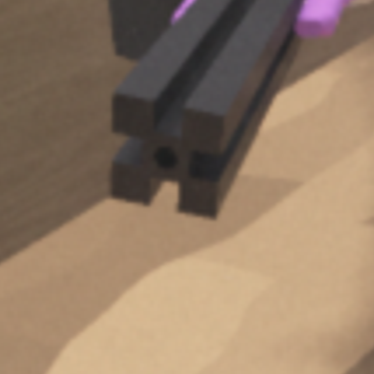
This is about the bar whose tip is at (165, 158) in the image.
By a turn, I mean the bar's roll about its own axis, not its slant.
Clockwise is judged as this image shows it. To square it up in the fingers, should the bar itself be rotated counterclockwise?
yes
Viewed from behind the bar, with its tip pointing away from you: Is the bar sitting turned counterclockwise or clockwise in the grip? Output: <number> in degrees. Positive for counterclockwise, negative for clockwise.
12
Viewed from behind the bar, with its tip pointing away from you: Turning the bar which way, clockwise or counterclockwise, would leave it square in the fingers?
clockwise
